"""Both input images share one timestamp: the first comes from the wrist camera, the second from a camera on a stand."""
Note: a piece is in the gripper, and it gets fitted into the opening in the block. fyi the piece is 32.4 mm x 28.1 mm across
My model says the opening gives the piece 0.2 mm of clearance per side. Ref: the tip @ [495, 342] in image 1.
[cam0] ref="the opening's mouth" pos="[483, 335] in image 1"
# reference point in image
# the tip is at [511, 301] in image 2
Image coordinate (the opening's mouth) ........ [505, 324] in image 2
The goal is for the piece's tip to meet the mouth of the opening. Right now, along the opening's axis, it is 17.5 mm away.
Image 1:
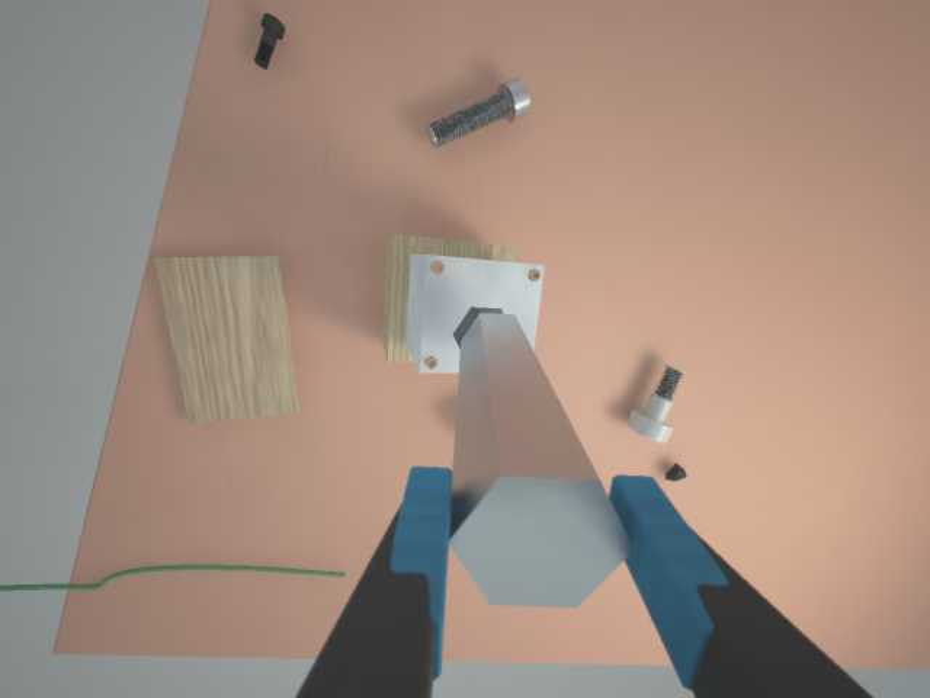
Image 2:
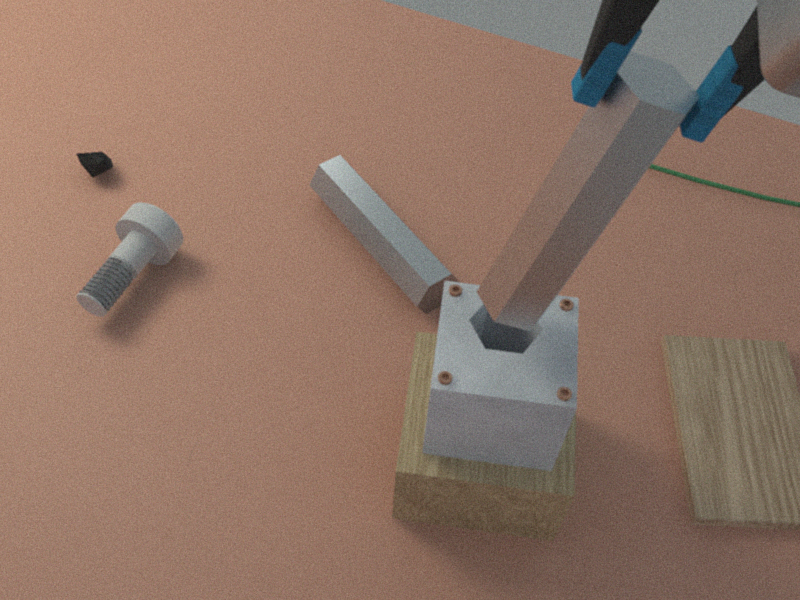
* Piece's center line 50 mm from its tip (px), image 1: [504, 385]
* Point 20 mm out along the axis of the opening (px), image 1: [497, 344]
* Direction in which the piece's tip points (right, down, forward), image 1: [0.01, -0.31, 0.95]
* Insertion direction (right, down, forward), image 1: [-0.26, -0.24, 0.94]
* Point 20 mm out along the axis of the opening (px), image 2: [512, 297]
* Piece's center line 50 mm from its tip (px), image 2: [563, 222]
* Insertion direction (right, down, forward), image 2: [-0.04, 0.60, 0.80]
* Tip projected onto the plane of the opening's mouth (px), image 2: [505, 324]
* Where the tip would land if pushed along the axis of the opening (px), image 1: [483, 335]
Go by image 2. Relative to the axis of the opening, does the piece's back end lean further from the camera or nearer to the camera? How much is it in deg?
Further, 8 degrees
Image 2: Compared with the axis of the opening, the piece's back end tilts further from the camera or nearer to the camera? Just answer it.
Further
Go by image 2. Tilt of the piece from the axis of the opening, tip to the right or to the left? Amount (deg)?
Left, 15 degrees
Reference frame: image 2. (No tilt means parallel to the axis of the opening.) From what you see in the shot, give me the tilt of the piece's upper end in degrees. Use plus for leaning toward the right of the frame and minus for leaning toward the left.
15°
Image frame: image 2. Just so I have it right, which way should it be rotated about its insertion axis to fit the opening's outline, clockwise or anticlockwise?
Clockwise
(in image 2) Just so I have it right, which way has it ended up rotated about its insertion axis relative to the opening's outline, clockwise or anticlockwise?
Anticlockwise
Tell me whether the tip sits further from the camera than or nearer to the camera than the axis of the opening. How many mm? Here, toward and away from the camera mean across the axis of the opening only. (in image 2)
0 mm
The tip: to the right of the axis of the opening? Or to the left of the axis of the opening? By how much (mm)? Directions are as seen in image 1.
0 mm
